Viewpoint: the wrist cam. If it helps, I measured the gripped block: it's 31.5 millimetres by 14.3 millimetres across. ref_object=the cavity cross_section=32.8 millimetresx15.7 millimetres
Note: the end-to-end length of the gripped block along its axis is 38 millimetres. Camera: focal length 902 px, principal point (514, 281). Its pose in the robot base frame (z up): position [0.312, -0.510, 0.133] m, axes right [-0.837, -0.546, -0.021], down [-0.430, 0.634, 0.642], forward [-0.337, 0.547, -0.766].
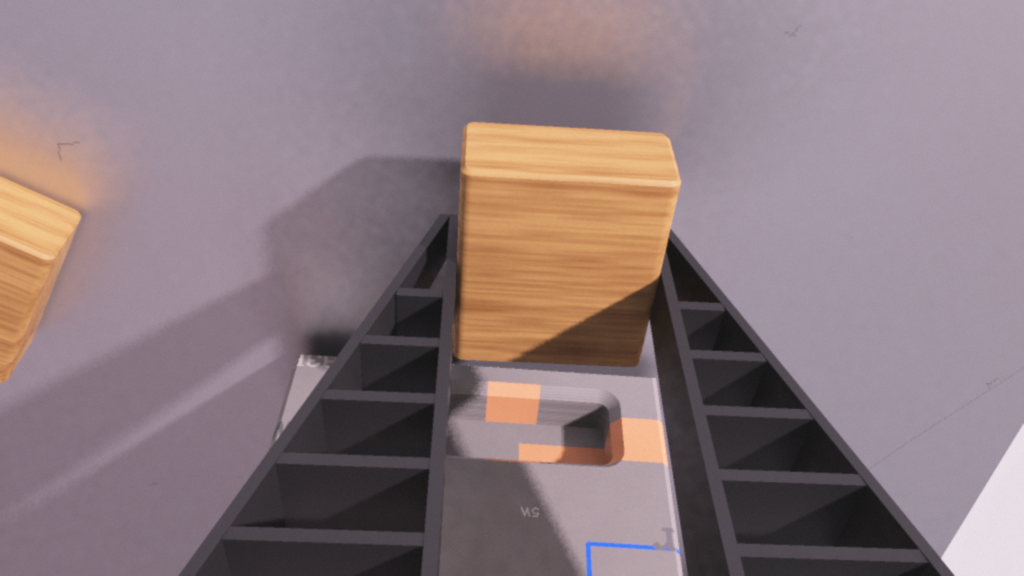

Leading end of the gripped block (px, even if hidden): (545, 336)
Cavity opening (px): (527, 421)
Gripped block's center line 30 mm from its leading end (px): (564, 193)
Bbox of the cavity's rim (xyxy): [438, 386, 614, 459]
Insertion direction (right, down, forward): [-0.07, 0.76, 0.64]
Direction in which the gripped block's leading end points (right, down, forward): [-0.07, 0.76, 0.64]
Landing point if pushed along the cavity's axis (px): (533, 428)
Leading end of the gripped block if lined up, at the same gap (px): (538, 329)
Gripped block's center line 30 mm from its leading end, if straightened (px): (564, 193)

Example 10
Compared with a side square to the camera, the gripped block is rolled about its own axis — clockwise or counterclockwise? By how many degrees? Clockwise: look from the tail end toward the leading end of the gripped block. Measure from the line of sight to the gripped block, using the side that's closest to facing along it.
Counterclockwise, 7 degrees

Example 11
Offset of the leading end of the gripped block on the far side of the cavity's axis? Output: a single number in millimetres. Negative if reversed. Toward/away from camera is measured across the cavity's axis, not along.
-1.6

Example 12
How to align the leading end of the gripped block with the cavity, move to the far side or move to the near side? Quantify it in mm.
Far side, 1.6 mm

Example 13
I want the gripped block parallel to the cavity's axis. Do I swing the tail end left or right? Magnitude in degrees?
0 degrees

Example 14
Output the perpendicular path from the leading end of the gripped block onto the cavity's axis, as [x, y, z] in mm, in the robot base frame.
[1.0, 0.6, -1.7]

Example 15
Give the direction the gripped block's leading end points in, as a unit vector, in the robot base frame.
[-0.48, 0.88, 0.00]

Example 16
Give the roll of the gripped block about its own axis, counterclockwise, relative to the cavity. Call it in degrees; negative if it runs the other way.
2
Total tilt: 0 degrees
